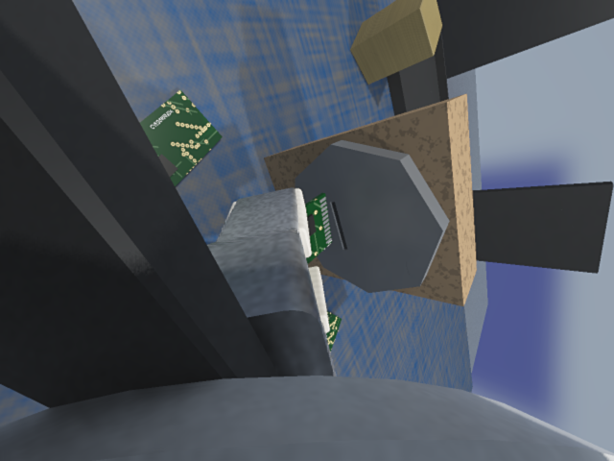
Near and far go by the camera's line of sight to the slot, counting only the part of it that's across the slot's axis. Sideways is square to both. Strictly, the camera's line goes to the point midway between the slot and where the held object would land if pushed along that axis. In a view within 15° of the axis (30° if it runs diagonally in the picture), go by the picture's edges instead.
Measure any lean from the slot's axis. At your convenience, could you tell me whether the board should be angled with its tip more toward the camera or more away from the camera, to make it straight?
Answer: Away
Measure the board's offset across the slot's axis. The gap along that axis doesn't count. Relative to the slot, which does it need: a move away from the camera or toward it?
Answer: away
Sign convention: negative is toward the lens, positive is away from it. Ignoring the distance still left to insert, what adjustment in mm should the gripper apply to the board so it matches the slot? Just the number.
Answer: 6.5
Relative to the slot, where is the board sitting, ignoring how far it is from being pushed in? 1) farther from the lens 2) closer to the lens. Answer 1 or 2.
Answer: 2
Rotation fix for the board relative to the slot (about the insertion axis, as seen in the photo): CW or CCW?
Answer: CCW
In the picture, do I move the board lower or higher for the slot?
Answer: Move it lower in the picture.
